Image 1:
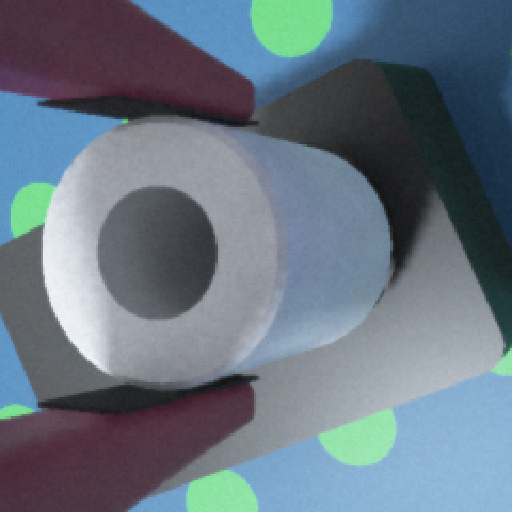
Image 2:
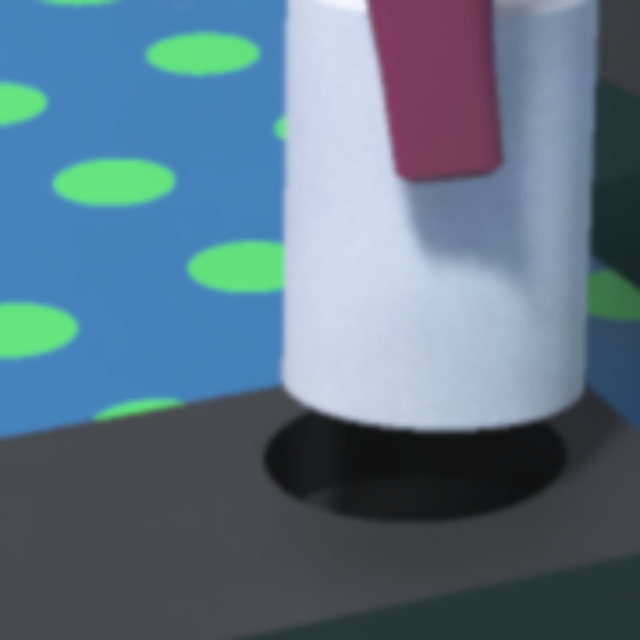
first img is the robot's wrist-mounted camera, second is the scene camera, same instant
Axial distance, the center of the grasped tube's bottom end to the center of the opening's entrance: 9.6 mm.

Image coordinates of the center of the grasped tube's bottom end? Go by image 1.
(292, 247)
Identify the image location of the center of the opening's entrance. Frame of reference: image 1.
(301, 241)
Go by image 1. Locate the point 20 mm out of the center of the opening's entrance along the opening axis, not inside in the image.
(254, 256)
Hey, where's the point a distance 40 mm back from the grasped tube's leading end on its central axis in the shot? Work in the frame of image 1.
(185, 251)
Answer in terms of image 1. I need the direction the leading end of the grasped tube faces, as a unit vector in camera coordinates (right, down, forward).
[0.33, 0.00, 0.95]
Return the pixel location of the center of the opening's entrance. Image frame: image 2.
(415, 455)
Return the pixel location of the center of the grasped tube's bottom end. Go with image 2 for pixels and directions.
(433, 380)
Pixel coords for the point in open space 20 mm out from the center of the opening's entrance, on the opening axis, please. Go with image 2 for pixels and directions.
(413, 299)
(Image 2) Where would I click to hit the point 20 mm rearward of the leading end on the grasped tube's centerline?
(437, 214)
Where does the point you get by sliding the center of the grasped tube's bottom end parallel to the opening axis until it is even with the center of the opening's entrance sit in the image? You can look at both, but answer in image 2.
(434, 454)
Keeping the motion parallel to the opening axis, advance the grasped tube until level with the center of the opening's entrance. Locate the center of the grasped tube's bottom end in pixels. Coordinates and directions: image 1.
(312, 240)
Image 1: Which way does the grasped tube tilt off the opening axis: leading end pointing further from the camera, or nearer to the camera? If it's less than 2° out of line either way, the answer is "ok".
further
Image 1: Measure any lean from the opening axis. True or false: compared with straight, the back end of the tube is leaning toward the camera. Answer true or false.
true
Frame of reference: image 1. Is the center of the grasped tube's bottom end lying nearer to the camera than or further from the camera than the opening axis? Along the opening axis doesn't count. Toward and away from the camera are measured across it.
nearer
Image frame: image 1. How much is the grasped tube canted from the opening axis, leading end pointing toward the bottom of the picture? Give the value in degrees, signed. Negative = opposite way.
+6
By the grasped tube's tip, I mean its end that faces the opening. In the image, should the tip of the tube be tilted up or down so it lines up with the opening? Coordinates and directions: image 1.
up
